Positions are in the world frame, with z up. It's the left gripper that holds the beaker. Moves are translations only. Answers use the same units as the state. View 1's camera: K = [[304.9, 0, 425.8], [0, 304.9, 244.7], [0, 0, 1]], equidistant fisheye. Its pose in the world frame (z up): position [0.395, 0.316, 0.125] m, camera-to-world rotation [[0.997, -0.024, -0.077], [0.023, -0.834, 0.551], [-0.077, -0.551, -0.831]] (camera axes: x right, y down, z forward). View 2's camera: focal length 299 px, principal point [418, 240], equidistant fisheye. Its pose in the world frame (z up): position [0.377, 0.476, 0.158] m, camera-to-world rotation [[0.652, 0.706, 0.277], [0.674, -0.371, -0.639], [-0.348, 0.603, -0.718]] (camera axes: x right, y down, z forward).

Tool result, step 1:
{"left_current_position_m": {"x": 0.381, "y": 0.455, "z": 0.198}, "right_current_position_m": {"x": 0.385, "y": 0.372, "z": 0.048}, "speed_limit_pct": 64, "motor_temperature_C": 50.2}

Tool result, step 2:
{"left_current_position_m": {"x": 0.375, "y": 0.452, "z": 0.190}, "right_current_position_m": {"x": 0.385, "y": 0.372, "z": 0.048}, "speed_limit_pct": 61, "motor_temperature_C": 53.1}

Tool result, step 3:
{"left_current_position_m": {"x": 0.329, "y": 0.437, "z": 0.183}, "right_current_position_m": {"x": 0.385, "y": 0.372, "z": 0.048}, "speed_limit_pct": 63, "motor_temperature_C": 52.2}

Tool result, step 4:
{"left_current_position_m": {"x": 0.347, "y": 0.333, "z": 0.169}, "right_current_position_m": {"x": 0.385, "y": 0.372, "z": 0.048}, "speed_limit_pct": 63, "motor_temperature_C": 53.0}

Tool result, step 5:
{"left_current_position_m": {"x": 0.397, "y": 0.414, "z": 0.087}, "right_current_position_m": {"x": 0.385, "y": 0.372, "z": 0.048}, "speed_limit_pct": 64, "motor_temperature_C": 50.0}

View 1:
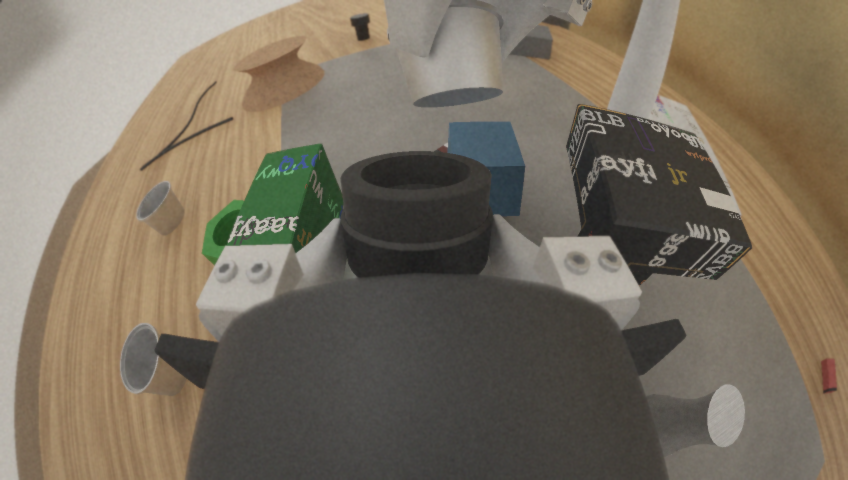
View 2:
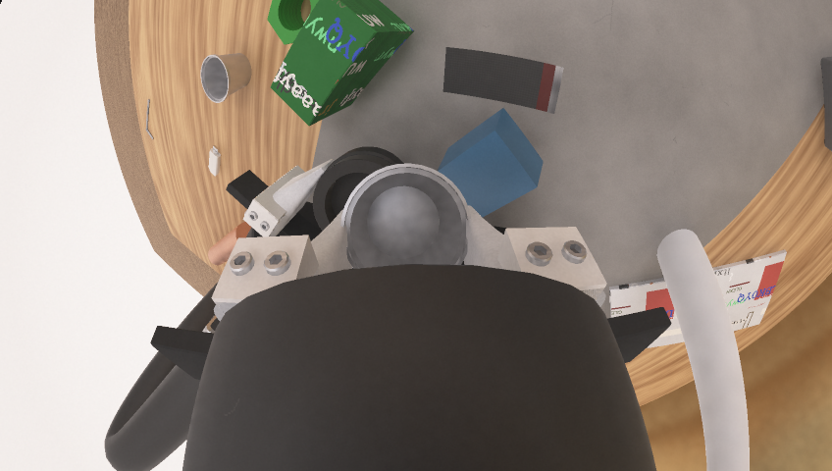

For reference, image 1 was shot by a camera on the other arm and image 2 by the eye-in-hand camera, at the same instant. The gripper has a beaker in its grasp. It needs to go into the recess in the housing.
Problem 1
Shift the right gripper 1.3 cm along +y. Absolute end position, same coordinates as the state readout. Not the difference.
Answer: {"x": 0.385, "y": 0.385, "z": 0.048}

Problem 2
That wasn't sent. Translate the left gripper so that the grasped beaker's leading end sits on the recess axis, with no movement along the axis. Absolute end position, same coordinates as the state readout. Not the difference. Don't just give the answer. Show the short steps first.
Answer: Now at {"x": 0.397, "y": 0.414, "z": 0.087}
Move by {"x": -0.012, "y": -0.014, "z": 0.007}
x: 0.397 - 0.012 = 0.385
y: 0.414 - 0.014 = 0.400
z: 0.087 + 0.007 = 0.094
Final answer: {"x": 0.385, "y": 0.400, "z": 0.094}

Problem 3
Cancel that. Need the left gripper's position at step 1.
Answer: {"x": 0.381, "y": 0.455, "z": 0.198}
